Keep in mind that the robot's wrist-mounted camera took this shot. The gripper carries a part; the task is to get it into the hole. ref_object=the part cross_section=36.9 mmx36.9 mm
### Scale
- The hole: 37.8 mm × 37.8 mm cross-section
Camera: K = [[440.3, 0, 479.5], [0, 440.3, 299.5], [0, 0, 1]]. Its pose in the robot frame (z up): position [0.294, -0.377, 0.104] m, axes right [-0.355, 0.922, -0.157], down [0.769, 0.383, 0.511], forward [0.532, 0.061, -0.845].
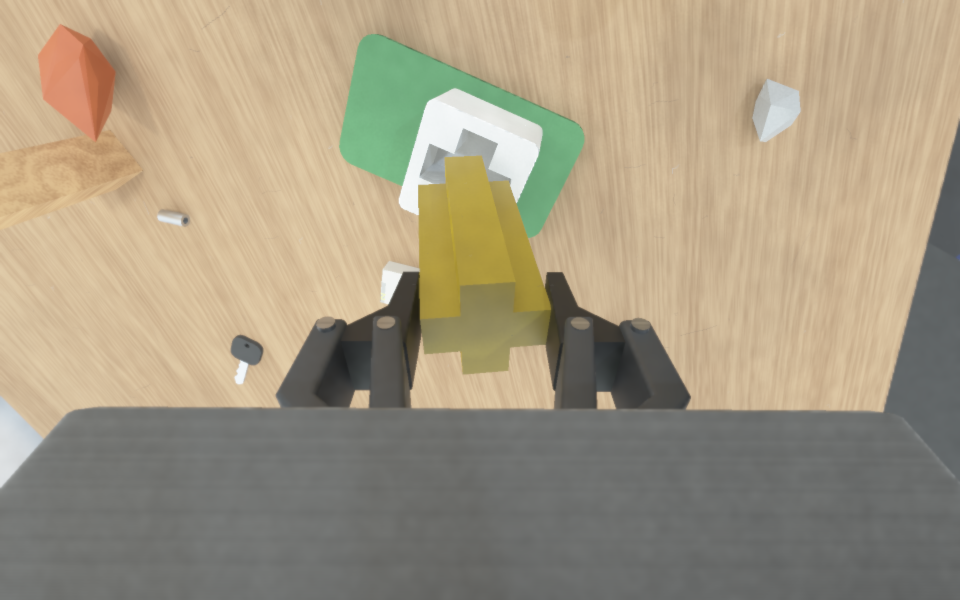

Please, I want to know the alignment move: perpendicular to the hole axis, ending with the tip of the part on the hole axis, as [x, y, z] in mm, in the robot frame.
[-4.9, -3.3, 0.0]
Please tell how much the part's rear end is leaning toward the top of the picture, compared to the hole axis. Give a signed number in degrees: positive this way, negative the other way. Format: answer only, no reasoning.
-11
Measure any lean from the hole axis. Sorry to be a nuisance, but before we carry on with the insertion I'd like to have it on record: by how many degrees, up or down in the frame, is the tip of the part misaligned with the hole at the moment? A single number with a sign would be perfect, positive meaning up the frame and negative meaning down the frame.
+11°
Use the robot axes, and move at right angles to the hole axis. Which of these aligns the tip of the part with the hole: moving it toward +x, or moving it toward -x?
-x
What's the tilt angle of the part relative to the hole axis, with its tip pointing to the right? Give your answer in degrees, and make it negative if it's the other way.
-15
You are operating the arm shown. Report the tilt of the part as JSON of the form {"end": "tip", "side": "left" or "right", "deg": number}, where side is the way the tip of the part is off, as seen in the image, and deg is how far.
{"end": "tip", "side": "left", "deg": 15}
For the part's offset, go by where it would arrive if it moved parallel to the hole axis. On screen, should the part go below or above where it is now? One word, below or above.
above
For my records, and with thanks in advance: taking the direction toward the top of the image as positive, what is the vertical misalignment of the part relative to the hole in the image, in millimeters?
-5.7 mm
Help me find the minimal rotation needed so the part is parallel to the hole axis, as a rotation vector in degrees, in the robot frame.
[18, -5, 0]
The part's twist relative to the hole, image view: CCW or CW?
CCW
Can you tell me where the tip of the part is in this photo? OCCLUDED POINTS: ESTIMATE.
(463, 198)
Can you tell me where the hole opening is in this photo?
(464, 178)
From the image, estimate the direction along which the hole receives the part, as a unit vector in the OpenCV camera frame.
[0.16, -0.51, 0.84]
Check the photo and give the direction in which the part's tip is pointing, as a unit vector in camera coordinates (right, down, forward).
[-0.11, -0.67, 0.73]
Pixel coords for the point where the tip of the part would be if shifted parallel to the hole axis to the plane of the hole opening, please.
(468, 191)
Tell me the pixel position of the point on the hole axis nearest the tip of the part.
(460, 184)
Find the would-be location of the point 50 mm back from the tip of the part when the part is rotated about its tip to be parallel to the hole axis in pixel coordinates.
(434, 248)
